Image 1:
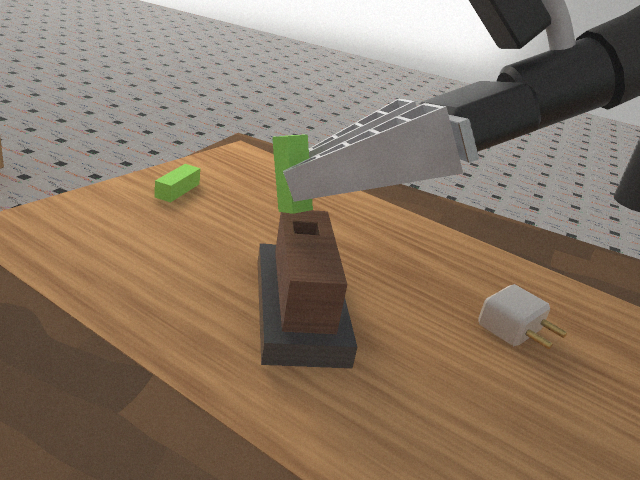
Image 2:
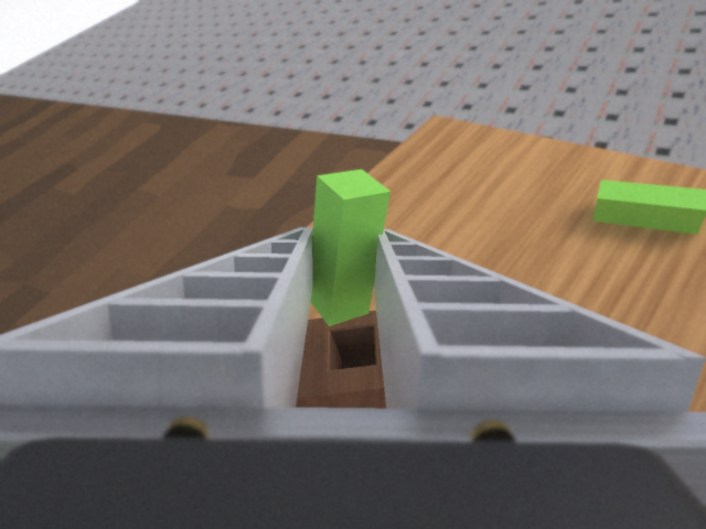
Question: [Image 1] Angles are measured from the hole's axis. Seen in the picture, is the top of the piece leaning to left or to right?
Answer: left
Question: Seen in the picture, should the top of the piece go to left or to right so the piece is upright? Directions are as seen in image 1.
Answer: right
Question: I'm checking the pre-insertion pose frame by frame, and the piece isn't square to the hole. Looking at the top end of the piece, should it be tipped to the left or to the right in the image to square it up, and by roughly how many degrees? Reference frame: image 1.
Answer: To the right, about 13°
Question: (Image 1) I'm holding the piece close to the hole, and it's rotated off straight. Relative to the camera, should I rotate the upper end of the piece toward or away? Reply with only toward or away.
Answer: toward
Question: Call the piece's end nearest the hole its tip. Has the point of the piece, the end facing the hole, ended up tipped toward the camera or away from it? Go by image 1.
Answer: Toward the camera
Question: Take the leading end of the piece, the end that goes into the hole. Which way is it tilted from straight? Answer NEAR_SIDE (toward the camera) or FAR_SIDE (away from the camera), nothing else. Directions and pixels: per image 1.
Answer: NEAR_SIDE
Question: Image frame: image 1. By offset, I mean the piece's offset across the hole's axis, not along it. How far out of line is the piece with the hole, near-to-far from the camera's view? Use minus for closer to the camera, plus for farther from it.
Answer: -3.1 mm
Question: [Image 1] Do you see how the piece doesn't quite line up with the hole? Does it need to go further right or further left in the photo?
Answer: It needs to go further right.
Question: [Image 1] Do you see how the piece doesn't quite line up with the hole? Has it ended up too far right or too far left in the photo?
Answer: It's ended up too far left.
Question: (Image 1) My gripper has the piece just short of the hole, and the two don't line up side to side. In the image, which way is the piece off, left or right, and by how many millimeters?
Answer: Left, 7.7 mm
